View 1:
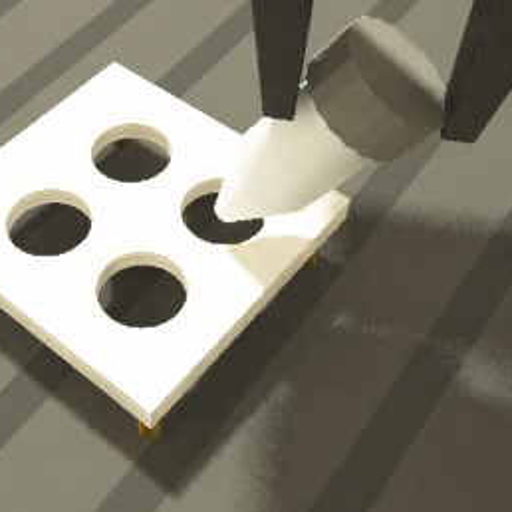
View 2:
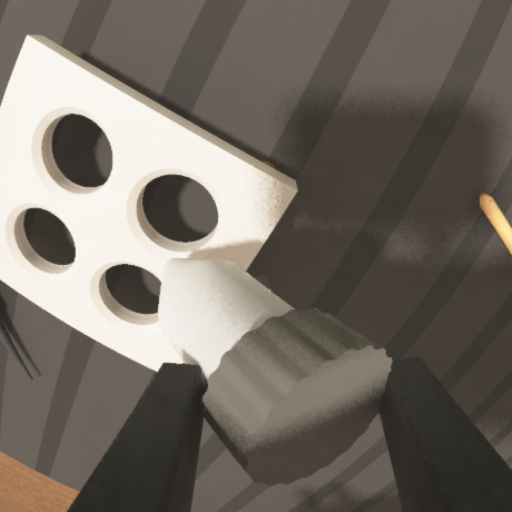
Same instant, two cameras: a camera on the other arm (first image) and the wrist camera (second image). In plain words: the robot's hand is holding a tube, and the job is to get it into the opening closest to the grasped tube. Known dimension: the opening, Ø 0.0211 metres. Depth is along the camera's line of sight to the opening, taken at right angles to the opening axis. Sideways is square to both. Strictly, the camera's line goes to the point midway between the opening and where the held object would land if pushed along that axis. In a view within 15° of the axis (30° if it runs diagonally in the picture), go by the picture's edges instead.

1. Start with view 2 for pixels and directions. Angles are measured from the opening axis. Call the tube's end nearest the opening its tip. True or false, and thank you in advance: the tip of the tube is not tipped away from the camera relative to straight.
False
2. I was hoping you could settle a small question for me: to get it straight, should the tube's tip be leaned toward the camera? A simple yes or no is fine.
Yes
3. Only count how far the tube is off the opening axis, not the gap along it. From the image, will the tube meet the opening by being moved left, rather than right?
Yes
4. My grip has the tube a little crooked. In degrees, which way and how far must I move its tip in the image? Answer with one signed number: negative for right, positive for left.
-28°
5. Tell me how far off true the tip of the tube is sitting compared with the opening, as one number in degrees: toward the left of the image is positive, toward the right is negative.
28°
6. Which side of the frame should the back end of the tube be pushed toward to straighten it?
Left
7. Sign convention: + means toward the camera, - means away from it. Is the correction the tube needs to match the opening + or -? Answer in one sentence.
The correction is +.
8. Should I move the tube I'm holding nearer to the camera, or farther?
I should move it nearer.
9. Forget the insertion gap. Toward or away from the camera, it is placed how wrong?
Too far away from the camera
